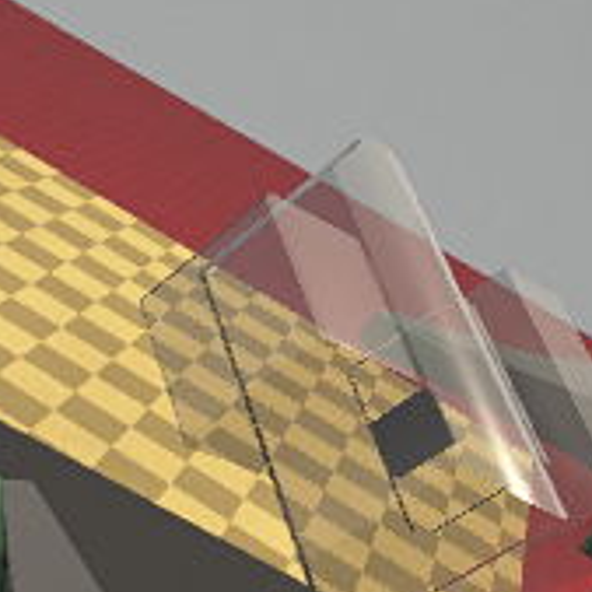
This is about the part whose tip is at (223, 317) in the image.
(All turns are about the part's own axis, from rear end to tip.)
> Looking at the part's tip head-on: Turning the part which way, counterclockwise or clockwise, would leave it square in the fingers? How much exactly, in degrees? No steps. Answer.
19 degrees counterclockwise
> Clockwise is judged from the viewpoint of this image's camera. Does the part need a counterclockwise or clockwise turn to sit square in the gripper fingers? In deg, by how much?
19 degrees counterclockwise
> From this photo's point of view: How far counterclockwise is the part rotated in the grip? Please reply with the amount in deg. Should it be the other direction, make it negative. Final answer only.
-19
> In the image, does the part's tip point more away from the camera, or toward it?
toward
